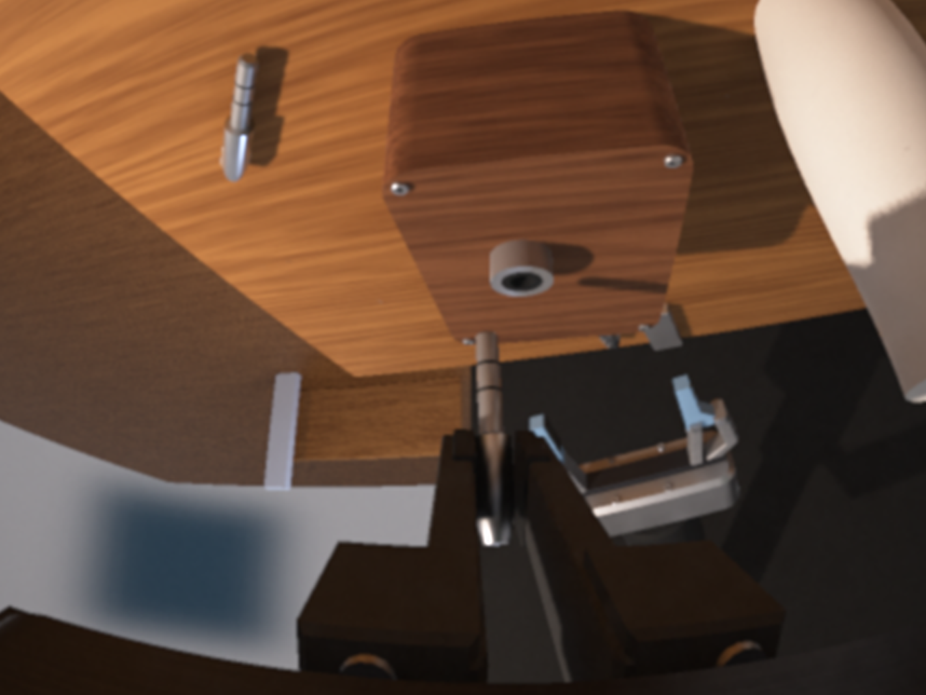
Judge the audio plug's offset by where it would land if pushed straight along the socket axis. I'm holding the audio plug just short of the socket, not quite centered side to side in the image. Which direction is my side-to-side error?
Leftward.

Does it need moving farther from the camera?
No.

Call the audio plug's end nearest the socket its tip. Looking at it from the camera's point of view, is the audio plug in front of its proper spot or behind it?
behind

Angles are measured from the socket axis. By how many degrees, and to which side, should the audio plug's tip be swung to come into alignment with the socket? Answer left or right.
2 degrees, right

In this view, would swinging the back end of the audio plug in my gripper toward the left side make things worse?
No

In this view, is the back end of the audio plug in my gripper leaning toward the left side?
No
